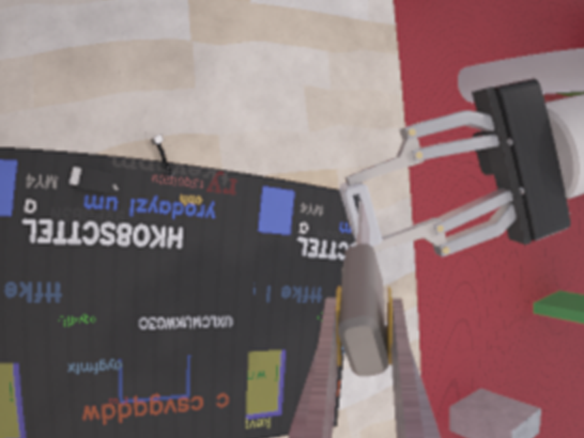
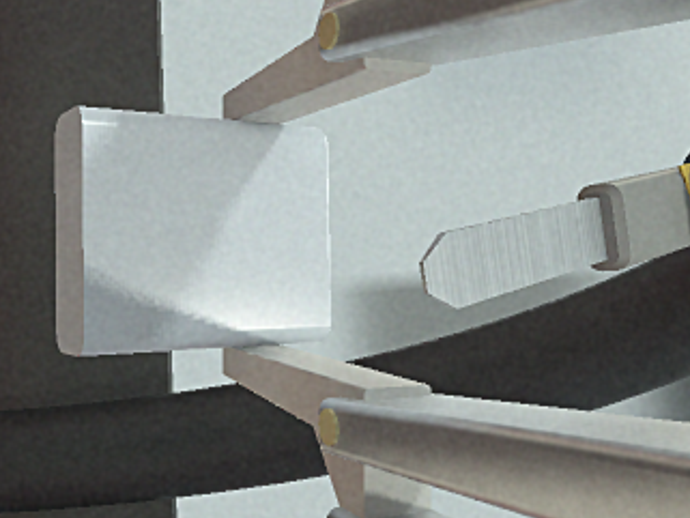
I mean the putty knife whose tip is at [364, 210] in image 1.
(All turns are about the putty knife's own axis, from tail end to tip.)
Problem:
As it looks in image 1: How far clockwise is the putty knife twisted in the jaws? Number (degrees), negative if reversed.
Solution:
-14
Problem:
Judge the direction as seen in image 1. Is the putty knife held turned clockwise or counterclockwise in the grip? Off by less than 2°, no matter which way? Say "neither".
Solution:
Counterclockwise
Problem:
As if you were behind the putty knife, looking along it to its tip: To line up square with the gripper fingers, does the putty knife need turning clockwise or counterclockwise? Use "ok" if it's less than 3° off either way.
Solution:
Clockwise
